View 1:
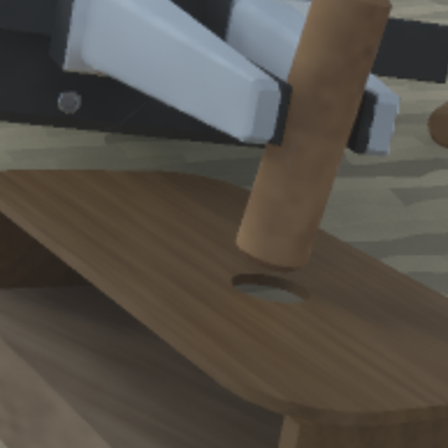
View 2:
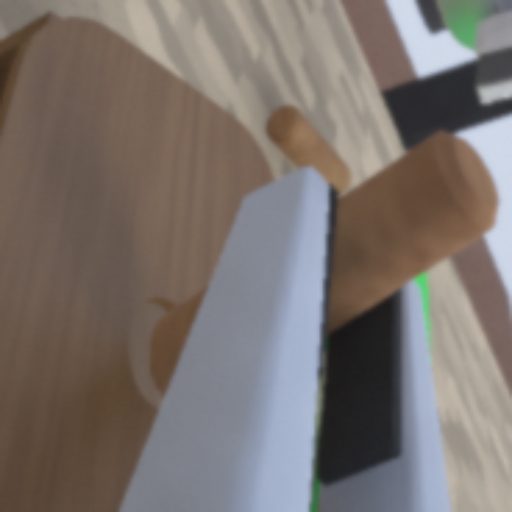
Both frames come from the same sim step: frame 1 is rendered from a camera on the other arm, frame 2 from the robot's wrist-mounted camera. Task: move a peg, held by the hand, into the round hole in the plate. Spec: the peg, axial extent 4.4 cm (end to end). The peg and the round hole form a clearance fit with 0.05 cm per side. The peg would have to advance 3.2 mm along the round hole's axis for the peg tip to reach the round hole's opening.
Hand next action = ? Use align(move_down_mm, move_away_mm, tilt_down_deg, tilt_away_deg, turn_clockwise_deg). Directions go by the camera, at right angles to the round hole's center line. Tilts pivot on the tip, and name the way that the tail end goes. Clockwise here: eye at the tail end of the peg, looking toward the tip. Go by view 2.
align(-2.2, 2.5, 7, 1, 0)
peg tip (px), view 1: (268, 260)
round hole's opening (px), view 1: (270, 287)
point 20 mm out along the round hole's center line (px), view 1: (295, 160)
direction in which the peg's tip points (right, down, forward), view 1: [-0.27, 0.93, 0.24]
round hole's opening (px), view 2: (163, 351)
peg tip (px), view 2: (175, 367)
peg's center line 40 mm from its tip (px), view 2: (447, 191)
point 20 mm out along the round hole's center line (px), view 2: (298, 288)
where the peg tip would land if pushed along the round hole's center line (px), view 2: (154, 377)
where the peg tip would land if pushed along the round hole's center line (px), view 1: (264, 280)
